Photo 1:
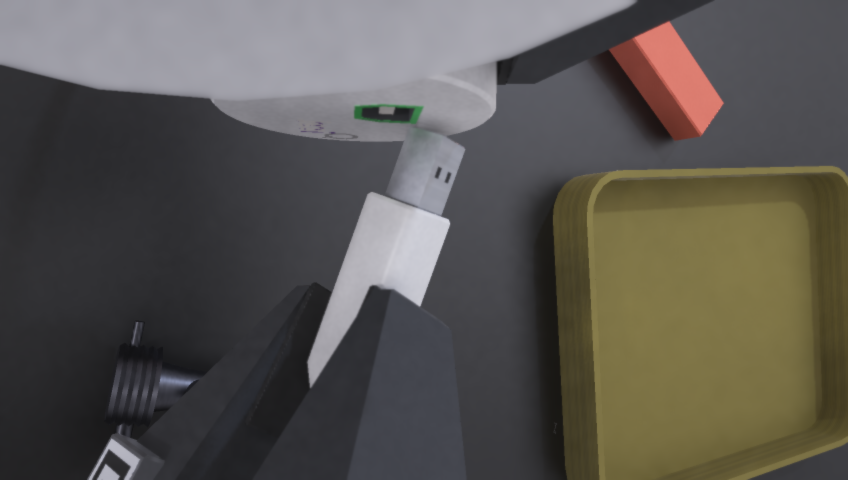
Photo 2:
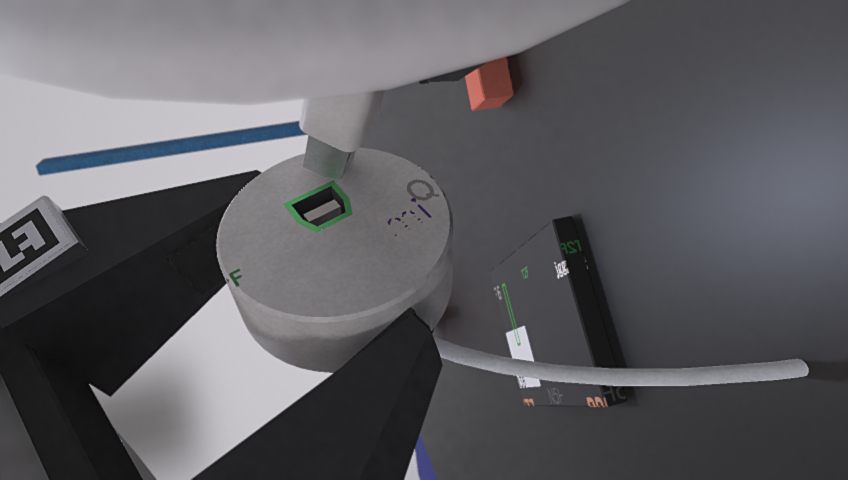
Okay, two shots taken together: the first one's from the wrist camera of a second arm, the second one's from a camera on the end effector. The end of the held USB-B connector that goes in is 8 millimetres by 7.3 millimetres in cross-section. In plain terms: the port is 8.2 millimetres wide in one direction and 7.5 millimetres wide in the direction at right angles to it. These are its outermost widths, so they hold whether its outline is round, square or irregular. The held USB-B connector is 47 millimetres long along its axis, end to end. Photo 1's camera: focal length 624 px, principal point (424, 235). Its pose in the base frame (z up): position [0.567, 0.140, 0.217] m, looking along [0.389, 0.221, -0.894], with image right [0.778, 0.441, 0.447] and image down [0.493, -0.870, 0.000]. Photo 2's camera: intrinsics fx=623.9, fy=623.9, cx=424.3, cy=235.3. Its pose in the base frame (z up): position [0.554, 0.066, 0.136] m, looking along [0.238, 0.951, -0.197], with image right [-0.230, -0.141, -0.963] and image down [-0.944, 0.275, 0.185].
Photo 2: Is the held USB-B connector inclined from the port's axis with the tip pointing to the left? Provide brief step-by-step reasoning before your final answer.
Tip at (329, 161)
10 mm back along its center line: (337, 127)
If it were straight, that would be at (321, 118)
The difference has a component of 13.7 px to the right
At about 5.72 px/mm, that's 13.7 / 5.72 = 2.4 mm
Its back end leans asin(2.4 / 10) = 14° that way, so its tip points to the left
So: Yes
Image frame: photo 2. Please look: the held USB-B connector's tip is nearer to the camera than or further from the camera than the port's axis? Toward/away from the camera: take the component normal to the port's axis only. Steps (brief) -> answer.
Photo 2: tip at (329, 161), port at (321, 207)
Photo 1: tip at (436, 135), port at (387, 113)
Let g be the gap along the axis, d the offset away from photo 2's camera, and s the offset to the right in photo 2
s ≈ 3.1 mm
In photo 2 it looks 8.2 mm out along the axis: 0.71 g + 0.7 d - 0.01 s = 8.2
In photo 1 it looks 8.0 mm across the axis (right is positive): 0.91 d - 0.42 s = 8.0
Solving: g = 1.5 mm, d = 10.2 mm
So: Further
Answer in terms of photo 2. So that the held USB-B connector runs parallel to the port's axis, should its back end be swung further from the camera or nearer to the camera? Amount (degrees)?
Further, 14°
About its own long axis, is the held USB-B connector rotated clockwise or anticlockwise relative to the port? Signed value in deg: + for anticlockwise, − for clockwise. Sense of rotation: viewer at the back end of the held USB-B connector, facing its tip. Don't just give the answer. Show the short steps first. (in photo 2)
Across its tip, its midline runs from (312, 152) to (347, 169)
Matched to the port, that would run from (320, 146) to (339, 175)
So it's rolled about 36° anticlockwise
So: 36
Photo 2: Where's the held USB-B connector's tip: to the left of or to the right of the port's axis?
Right
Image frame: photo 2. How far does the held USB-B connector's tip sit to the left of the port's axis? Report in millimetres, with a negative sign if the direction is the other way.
-3.1
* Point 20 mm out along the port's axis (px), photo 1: (384, 248)
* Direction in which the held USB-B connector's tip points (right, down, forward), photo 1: [0.34, -0.94, -0.04]
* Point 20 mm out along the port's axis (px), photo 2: (302, 117)
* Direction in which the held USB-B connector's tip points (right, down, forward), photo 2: [-0.27, 0.50, 0.82]
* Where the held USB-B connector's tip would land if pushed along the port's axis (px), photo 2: (330, 167)
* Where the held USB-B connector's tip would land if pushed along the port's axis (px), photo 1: (436, 126)
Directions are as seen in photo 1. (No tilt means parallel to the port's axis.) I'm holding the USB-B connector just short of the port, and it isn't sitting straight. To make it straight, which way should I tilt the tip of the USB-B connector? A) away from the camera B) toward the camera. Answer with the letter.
A
